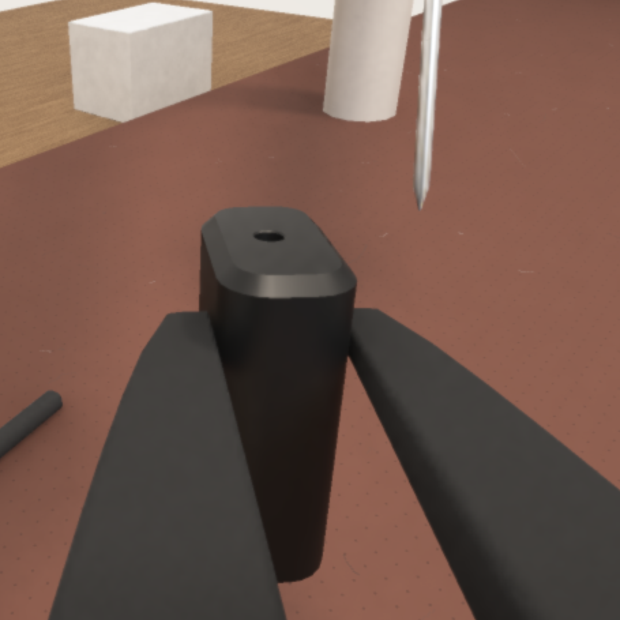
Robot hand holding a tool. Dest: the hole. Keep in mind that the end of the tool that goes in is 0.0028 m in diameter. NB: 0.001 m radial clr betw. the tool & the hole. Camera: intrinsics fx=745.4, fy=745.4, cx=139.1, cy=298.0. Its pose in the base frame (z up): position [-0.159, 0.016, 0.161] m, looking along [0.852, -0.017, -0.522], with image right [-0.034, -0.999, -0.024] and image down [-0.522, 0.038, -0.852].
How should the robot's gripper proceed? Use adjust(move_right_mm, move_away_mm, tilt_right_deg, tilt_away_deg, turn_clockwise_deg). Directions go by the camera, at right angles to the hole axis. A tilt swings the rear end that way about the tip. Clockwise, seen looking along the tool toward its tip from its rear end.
adjust(-23.9, -18.1, 4, -12, 0)
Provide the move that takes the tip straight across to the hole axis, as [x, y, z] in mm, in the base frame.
[-9.7, 28.3, 1.6]
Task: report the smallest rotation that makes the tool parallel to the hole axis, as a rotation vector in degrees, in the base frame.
[0, -13, 0]
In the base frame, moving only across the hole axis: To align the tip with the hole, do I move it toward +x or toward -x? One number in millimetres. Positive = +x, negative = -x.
-10
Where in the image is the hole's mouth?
(269, 235)
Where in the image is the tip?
(419, 210)
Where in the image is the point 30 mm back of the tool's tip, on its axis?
(431, 30)
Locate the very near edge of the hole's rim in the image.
(267, 240)
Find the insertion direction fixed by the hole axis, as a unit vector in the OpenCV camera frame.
[0.01, 0.91, 0.42]
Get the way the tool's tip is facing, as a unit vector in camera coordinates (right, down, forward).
[0.02, 0.98, 0.22]
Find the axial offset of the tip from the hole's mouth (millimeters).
1 mm
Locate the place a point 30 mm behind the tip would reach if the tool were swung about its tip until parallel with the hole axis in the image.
(448, 29)
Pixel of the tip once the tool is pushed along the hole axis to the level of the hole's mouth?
(419, 213)
